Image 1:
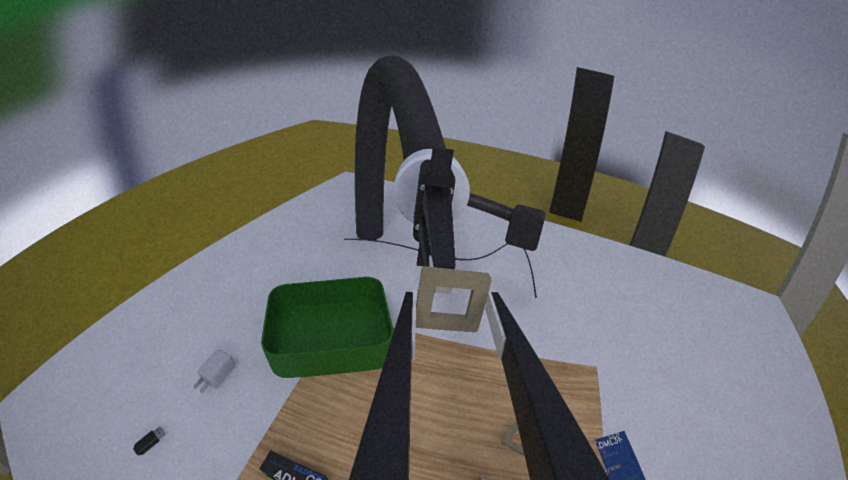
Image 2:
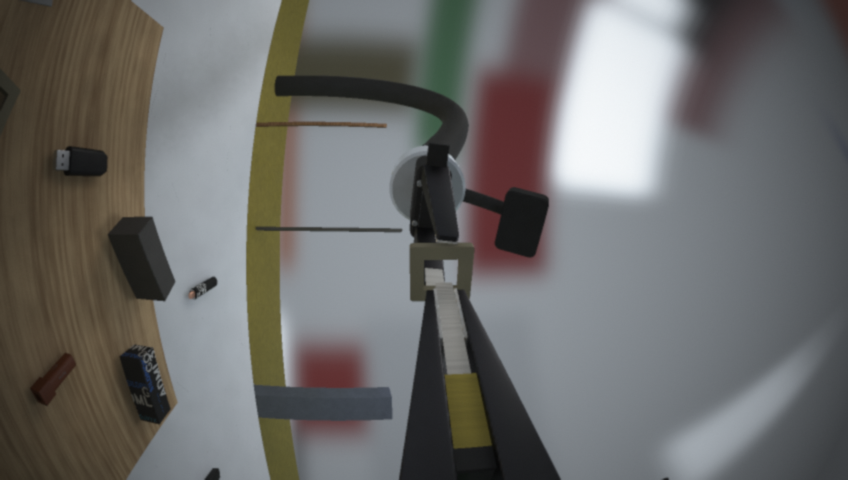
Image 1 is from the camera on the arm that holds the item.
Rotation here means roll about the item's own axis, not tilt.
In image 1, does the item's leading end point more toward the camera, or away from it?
Away

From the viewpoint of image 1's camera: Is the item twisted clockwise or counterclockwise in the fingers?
Clockwise
